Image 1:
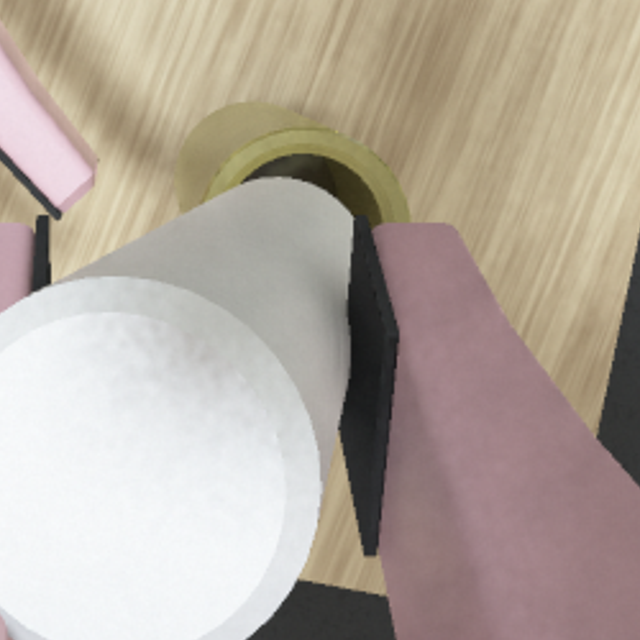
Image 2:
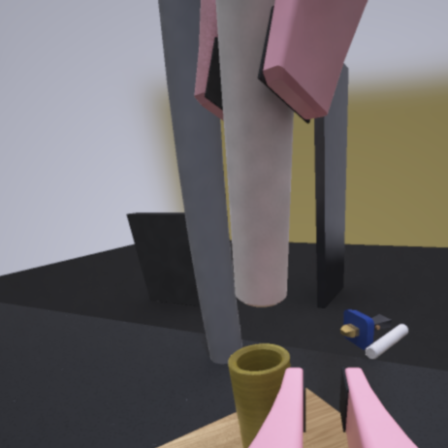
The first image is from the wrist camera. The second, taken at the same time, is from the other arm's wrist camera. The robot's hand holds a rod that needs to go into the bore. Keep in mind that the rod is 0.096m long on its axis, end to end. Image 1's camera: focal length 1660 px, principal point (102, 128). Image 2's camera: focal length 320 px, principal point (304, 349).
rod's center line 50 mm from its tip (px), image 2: (259, 132)
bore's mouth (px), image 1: (304, 234)
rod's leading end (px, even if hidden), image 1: (278, 267)
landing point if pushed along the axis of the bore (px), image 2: (268, 361)
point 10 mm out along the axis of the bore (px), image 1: (314, 245)
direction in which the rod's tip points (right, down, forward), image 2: [-0.07, 0.80, 0.60]
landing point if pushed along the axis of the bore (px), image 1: (255, 234)
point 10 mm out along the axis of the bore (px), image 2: (256, 336)
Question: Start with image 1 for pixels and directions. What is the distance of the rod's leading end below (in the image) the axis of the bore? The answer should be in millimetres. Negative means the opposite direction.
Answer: 0.0
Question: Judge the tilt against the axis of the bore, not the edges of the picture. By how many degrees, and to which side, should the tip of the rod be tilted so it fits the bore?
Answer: 10° to the left
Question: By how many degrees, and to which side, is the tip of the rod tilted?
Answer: 10° to the right
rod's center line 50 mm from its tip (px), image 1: (224, 337)
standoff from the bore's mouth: 28.0 mm
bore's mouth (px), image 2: (259, 357)
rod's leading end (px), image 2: (261, 296)
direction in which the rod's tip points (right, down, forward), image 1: [0.18, -0.02, 0.98]
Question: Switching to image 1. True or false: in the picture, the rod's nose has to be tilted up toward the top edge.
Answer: True
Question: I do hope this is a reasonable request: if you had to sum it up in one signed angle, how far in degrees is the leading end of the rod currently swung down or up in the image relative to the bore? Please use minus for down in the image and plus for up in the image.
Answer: -2°
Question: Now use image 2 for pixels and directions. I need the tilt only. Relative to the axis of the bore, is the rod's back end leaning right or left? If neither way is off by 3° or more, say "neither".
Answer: right
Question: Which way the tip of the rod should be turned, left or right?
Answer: It should be turned to the right.
